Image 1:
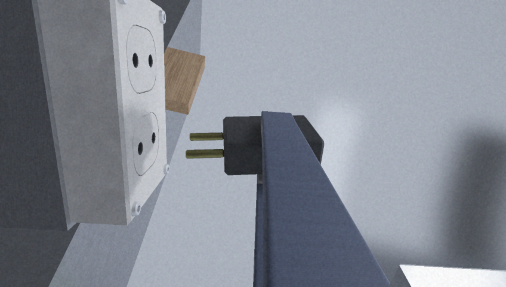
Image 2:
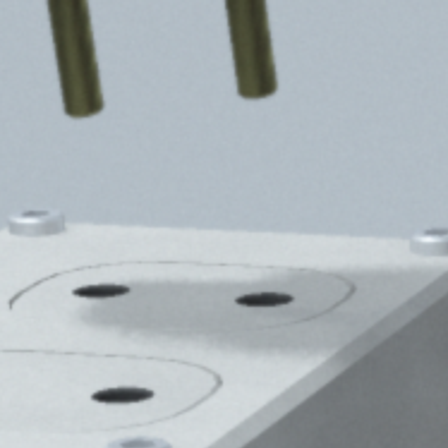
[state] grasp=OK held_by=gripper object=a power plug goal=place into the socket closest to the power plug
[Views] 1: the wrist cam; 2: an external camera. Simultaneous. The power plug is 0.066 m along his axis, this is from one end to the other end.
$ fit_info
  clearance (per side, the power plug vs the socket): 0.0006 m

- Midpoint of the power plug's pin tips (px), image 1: (188, 145)
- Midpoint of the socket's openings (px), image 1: (147, 142)
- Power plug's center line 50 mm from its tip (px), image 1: (282, 142)
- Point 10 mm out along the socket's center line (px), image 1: (167, 144)
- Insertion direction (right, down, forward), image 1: [-1.00, -0.06, -0.03]
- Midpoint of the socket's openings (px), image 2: (182, 295)
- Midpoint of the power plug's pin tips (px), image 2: (171, 104)
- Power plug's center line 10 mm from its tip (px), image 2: (157, 12)
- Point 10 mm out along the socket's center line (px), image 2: (178, 204)
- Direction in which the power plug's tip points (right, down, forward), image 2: [0.15, 0.91, 0.38]
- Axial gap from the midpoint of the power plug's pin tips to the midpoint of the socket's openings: 20.7 mm
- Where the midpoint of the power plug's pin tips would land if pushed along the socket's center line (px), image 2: (179, 295)
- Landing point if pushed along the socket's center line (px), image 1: (147, 142)
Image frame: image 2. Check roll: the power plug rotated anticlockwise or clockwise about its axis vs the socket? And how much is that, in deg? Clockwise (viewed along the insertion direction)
Anticlockwise, 11 deg
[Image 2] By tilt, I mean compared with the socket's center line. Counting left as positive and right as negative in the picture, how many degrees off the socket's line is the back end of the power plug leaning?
6°
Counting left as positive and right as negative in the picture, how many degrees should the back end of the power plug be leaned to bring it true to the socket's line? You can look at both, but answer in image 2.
-6°
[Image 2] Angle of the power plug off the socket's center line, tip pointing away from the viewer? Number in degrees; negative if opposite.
2
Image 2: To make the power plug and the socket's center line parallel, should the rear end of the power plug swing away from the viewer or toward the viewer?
Away
